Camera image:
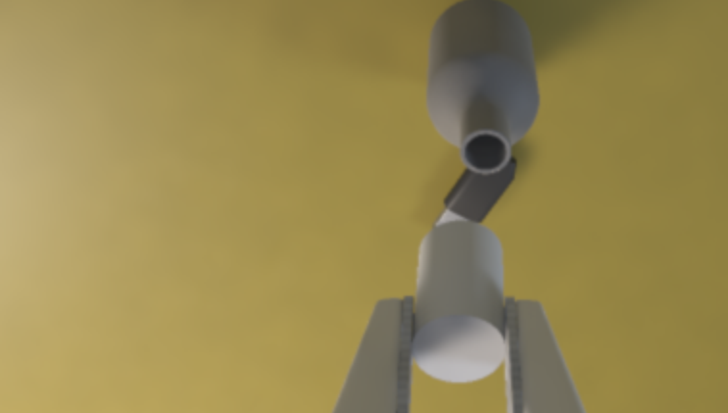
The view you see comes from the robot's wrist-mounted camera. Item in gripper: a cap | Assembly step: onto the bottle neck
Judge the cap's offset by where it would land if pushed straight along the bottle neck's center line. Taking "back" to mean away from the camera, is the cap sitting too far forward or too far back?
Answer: too far forward
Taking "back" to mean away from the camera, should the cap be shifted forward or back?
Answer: back
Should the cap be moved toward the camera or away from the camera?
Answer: away from the camera
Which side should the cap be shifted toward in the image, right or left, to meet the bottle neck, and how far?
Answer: Right, 6.6 mm
